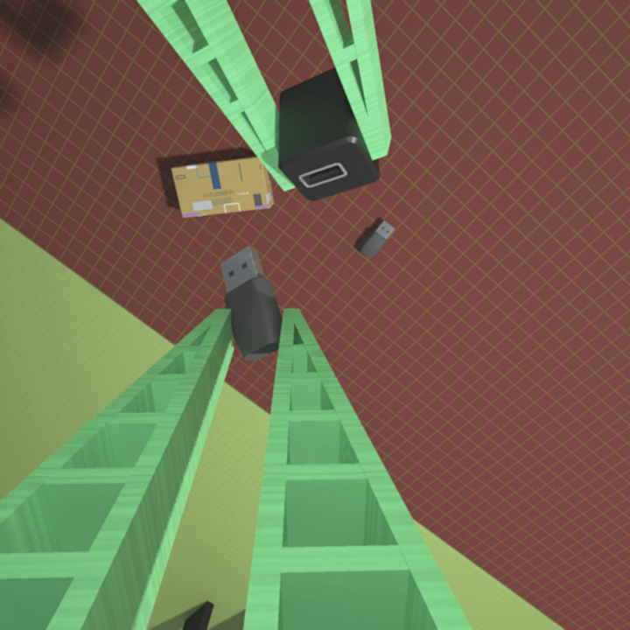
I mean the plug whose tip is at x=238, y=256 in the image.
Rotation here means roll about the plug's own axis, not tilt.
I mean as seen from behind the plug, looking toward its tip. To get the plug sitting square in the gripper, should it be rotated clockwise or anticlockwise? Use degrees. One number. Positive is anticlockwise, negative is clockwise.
-32
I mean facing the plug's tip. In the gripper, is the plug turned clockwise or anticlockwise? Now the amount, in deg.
32 degrees clockwise
